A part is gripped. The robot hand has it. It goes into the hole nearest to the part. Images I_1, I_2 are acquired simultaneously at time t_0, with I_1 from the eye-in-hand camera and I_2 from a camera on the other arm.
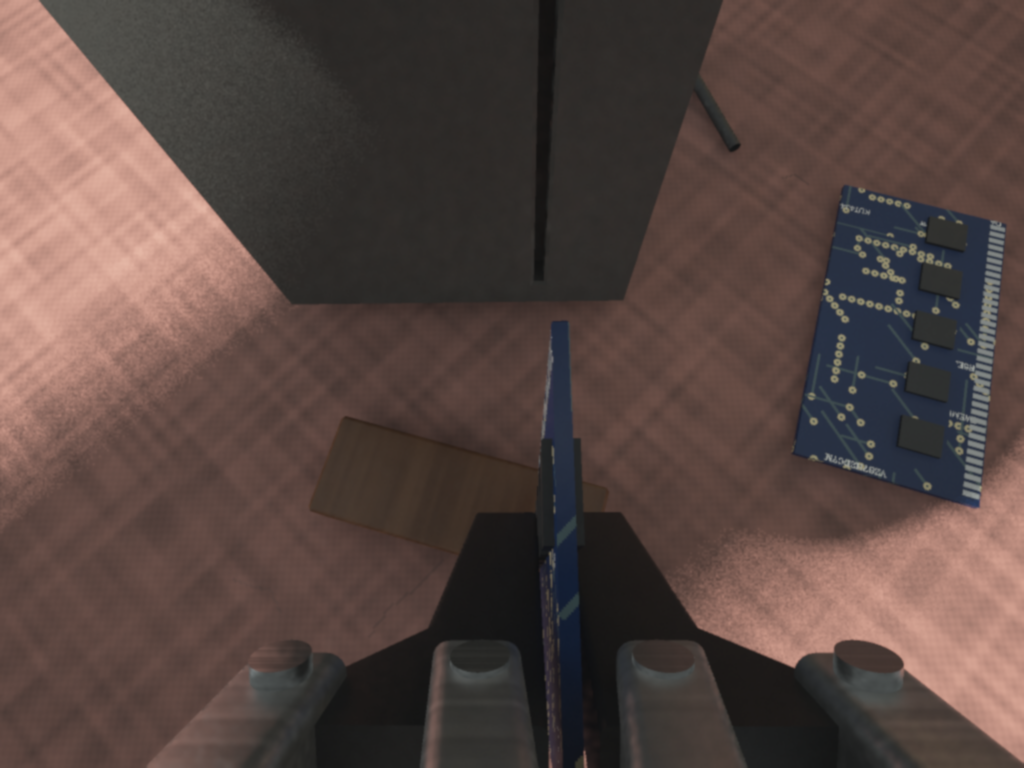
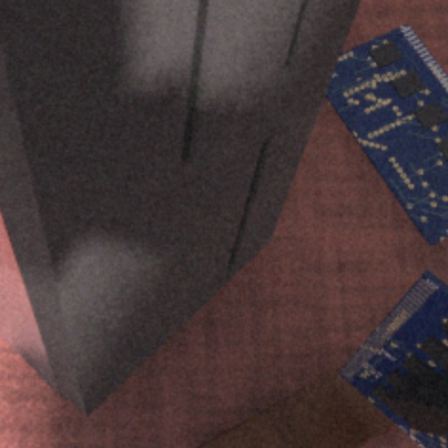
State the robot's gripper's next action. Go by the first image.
It's lined up and straight, so push it straight in.
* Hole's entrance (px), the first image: [542, 178]
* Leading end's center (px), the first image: [547, 425]
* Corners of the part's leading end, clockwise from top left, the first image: [550, 327], [567, 327], [546, 469], [538, 469]
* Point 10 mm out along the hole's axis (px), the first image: [543, 230]
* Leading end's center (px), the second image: [375, 329]
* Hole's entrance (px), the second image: [245, 217]
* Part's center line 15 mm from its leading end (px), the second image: [424, 371]
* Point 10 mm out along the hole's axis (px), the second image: [274, 242]
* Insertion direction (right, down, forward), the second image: [-0.70, -0.66, 0.28]
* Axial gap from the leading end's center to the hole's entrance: 42.9 mm
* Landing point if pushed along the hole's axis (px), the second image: [245, 217]
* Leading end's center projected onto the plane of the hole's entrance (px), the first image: [542, 179]
